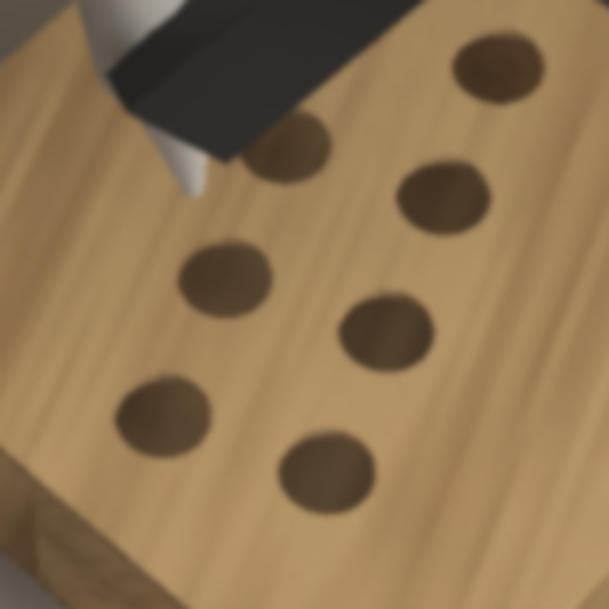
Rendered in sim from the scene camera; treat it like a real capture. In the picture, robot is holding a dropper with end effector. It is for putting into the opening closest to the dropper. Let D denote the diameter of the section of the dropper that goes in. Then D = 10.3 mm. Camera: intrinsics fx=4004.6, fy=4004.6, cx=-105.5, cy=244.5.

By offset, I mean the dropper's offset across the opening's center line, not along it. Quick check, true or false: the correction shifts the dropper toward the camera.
True
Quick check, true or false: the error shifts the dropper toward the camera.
False
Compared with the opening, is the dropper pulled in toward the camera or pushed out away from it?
Pushed out
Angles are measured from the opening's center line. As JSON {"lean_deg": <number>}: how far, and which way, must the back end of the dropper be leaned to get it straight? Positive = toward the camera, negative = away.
{"lean_deg": -3}
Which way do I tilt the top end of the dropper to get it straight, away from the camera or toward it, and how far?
Away from the camera, 3 degrees
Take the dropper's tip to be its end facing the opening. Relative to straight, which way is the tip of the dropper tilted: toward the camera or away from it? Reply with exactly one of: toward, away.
away
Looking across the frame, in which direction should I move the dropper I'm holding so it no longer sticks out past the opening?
To the left.
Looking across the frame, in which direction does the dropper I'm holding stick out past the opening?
To the right.
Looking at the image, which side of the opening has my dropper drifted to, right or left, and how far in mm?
Right, 3 mm
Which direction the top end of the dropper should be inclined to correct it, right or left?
It should be inclined to the right.
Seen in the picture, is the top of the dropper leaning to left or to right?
left
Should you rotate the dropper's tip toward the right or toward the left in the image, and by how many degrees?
Toward the left, 7°
